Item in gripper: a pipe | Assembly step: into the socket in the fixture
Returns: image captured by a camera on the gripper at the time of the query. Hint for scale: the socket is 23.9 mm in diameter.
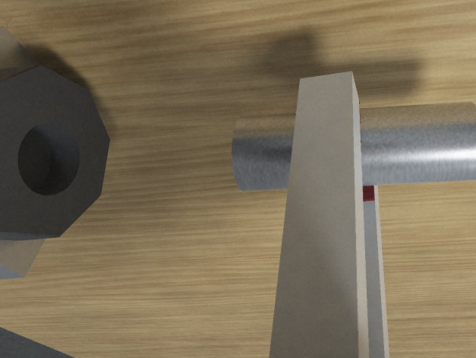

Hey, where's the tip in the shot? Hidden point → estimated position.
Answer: (244, 153)
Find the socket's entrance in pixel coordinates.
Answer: (51, 158)
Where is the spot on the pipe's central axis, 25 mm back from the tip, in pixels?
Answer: (325, 148)
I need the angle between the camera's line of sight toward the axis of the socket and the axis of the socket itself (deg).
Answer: 46.8
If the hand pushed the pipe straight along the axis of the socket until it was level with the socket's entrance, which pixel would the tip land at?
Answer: (52, 173)
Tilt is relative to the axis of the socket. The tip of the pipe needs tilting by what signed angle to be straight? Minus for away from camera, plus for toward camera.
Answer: -3.4°
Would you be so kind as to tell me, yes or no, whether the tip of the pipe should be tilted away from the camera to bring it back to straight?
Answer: Yes
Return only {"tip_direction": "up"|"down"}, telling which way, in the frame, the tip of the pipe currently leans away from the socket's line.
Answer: {"tip_direction": "up"}
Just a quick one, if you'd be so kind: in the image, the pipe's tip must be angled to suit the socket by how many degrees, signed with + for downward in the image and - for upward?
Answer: +2.9°
